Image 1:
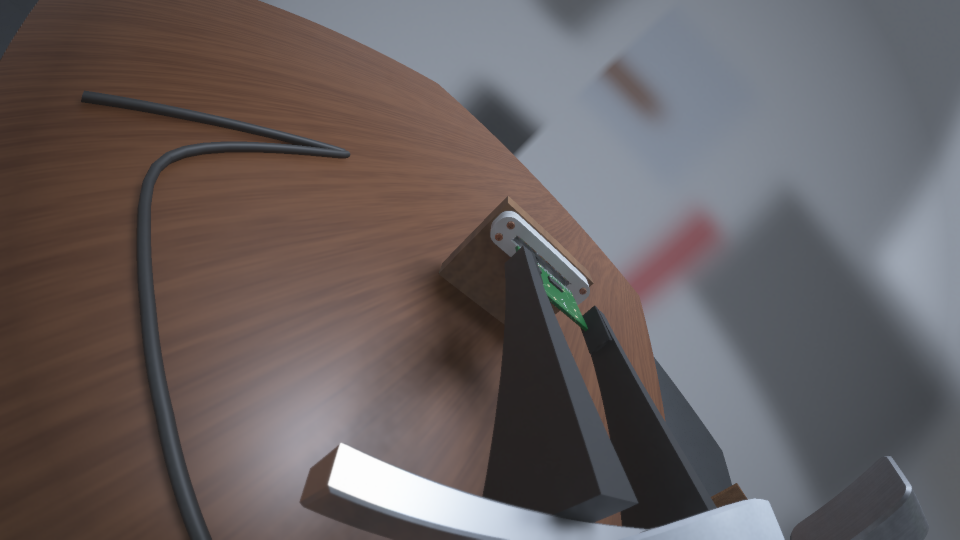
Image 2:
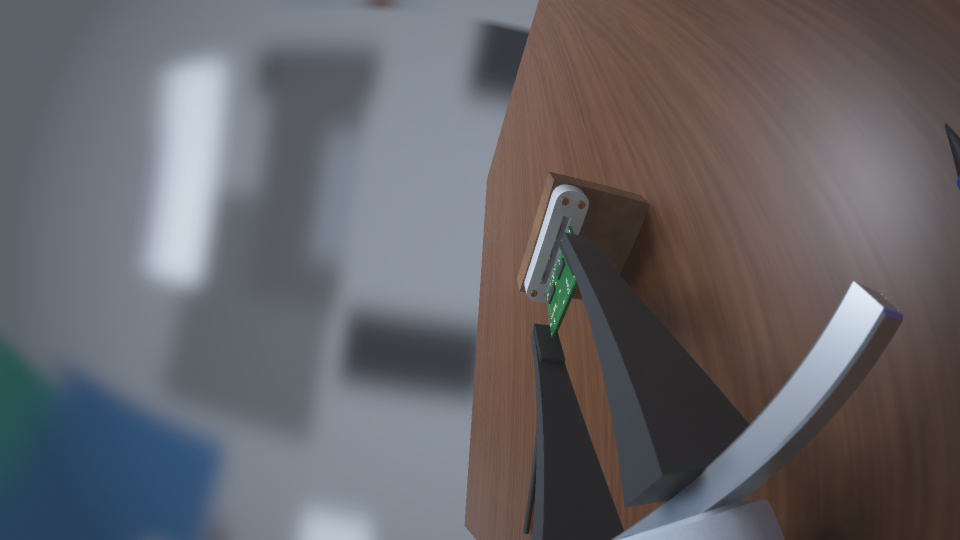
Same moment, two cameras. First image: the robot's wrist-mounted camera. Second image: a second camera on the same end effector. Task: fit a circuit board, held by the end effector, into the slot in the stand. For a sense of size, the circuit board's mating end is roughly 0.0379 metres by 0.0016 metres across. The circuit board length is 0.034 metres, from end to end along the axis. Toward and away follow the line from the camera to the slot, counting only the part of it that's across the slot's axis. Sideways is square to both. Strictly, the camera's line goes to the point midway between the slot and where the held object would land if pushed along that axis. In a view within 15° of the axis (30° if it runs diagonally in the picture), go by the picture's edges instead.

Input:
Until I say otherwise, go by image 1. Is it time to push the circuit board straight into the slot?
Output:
No. Swing the circuit board's tail end 4 degrees left and 3 degrees away from the camera, pivoting on its leading end. Then push it straight in.
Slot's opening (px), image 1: (542, 263)
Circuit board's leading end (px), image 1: (544, 270)
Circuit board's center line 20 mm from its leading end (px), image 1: (551, 289)
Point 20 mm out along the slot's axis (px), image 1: (546, 283)
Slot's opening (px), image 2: (554, 253)
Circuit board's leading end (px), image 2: (558, 260)
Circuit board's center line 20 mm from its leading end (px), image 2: (563, 284)
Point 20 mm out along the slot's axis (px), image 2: (563, 275)
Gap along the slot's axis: 7 mm
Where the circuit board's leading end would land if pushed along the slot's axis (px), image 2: (554, 252)
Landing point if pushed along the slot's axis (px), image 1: (543, 263)
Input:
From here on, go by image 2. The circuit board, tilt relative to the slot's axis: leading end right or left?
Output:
Right
